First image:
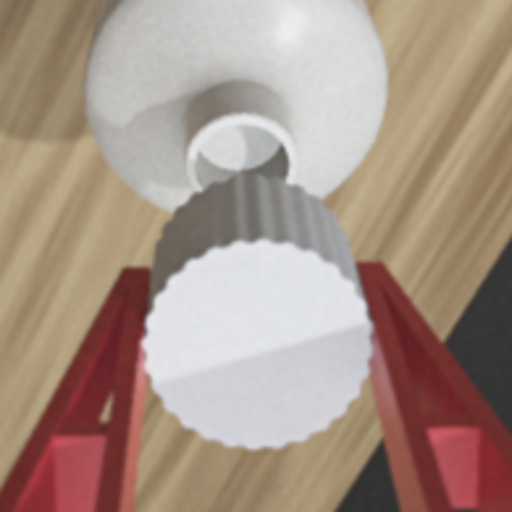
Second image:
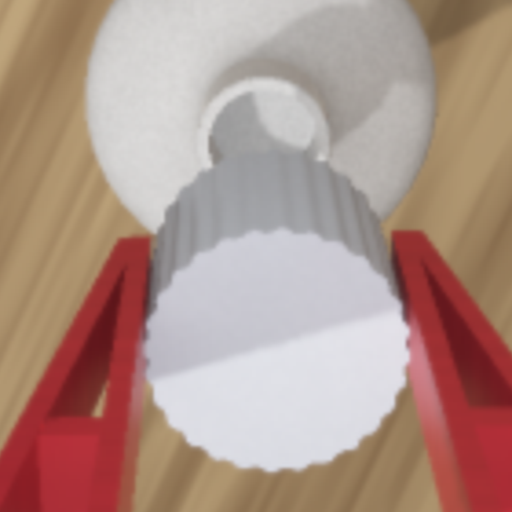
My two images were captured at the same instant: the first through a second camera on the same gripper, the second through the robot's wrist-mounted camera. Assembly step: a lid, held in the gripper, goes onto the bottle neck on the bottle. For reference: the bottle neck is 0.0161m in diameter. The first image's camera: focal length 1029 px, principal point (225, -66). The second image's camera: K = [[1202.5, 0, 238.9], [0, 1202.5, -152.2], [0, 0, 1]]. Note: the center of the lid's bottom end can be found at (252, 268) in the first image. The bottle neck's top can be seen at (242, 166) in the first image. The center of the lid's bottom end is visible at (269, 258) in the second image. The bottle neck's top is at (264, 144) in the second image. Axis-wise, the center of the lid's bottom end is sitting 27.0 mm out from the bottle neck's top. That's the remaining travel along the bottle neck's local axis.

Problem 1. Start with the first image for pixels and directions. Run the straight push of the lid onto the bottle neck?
Not yet. Tilt the lid's rear end 8.1° to the far side, pivoting on its leading end. Move the lid 0.003 m to the far side. Then guide it straight on.
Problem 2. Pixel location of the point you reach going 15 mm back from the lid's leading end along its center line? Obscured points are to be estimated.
(258, 345)
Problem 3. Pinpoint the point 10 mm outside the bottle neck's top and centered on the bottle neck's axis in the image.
(245, 207)
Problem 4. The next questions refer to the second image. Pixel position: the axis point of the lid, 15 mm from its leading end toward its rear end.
(276, 350)
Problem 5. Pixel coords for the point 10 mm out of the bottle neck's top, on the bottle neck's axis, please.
(265, 170)
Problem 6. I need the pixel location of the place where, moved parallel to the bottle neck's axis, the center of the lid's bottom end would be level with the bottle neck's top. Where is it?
(265, 171)
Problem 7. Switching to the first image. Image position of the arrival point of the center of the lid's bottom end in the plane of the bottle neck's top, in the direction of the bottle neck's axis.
(241, 145)
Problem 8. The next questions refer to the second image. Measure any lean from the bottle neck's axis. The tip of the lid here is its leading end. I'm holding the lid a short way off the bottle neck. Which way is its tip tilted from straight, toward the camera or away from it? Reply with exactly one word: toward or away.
toward
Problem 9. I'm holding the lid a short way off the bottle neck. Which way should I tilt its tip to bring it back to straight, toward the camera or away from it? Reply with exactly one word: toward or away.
away
